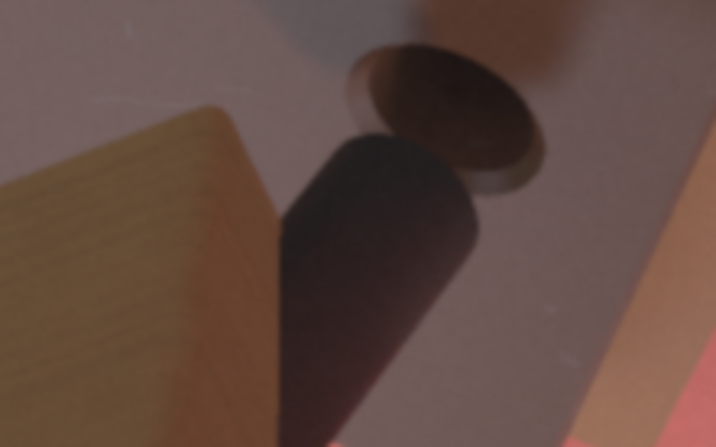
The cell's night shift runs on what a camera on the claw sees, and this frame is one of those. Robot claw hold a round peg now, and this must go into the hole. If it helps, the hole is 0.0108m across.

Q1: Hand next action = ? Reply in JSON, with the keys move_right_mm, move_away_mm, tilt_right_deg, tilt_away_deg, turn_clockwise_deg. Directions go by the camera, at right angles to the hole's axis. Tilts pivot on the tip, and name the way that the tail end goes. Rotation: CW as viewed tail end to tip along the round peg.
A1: {"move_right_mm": 0.0, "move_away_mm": 0.0, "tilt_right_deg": 8, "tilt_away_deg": 7, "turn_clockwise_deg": 0}
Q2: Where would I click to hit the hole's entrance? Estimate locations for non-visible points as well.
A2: (444, 121)
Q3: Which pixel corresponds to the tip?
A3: (401, 203)
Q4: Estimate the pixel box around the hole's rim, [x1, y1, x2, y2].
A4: [361, 56, 527, 184]
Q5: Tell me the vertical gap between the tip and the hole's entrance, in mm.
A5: 7 mm
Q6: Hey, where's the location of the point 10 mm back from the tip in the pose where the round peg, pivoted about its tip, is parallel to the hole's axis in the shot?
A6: (337, 328)
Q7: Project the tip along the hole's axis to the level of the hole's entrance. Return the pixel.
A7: (444, 120)
